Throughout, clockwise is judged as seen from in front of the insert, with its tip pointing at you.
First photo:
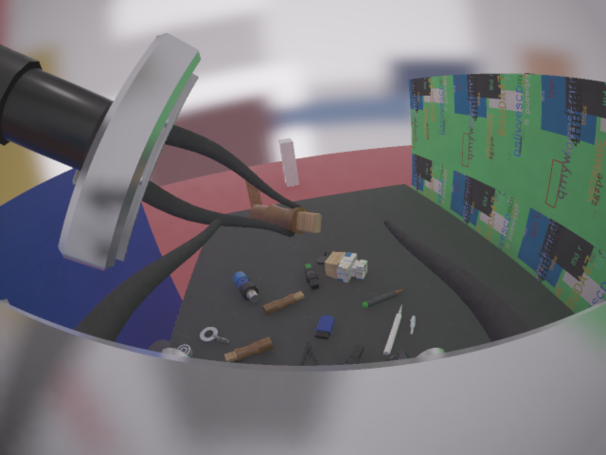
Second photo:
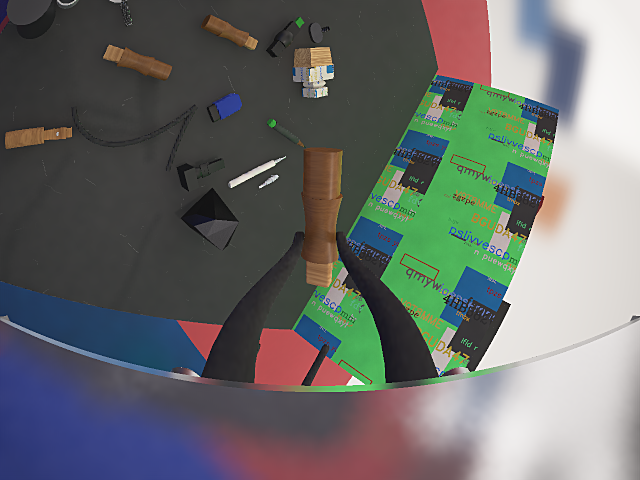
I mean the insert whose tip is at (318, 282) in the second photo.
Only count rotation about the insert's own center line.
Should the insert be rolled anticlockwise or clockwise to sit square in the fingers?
clockwise
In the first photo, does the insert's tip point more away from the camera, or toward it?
toward
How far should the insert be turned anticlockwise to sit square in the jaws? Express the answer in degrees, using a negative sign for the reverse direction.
-20
